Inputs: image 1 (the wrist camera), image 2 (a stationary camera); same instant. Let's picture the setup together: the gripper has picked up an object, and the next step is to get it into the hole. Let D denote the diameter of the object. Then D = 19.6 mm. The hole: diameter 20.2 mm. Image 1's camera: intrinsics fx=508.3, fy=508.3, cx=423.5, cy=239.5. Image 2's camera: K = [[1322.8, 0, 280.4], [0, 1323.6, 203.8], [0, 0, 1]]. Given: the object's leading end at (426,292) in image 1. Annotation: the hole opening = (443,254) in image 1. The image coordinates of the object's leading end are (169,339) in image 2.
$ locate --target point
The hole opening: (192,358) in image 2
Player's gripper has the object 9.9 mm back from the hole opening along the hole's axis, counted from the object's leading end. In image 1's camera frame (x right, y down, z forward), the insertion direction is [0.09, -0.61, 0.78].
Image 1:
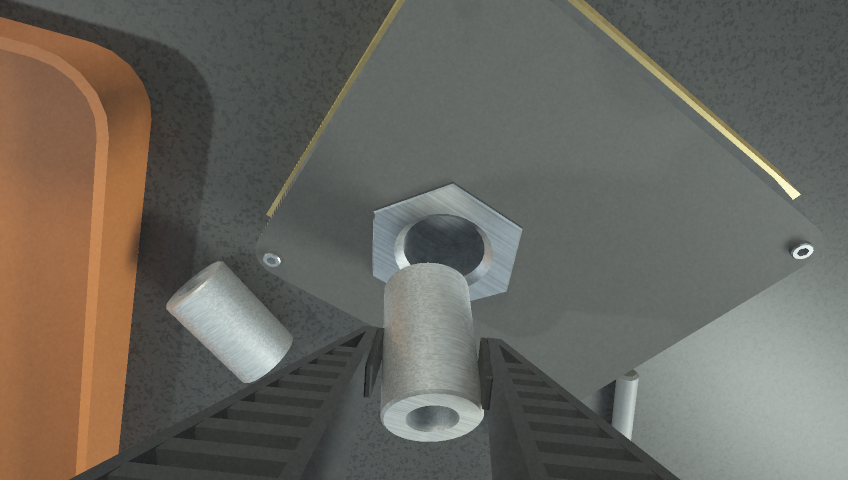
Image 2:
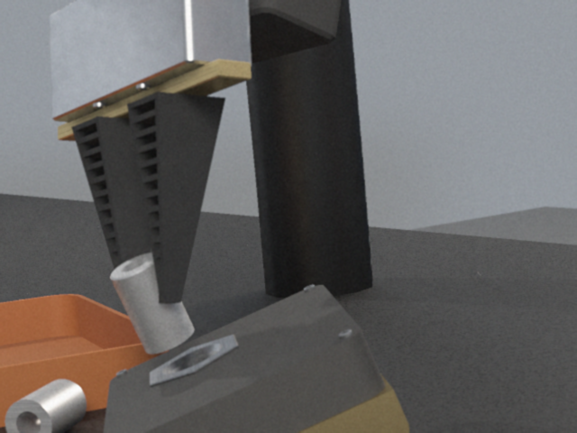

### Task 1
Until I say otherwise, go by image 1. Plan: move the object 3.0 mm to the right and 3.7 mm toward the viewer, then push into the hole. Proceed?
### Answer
Not yet. Tilt the object's tail end 7.1 deg to the left and 4.7 deg toward the viewer, pivoting on its tip. Then make that move, and slide it straight in.
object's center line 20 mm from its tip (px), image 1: (429,366)
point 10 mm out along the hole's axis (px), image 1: (440,282)
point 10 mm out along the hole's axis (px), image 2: (181,334)
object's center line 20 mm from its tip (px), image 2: (147,292)
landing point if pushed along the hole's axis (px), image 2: (180,363)
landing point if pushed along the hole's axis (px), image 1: (429,264)
